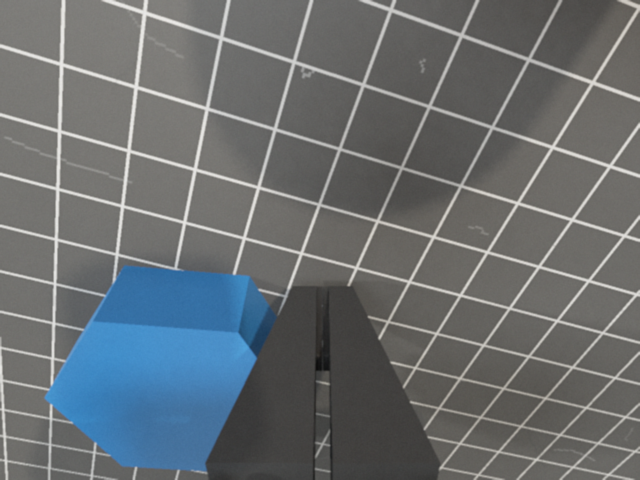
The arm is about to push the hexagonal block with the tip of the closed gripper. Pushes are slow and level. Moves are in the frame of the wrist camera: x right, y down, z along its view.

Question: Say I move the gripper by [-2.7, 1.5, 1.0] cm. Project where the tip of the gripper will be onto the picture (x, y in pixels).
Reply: [231, 340]

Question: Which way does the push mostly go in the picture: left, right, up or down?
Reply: left

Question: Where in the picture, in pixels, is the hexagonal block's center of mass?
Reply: [183, 375]

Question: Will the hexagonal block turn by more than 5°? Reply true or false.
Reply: false
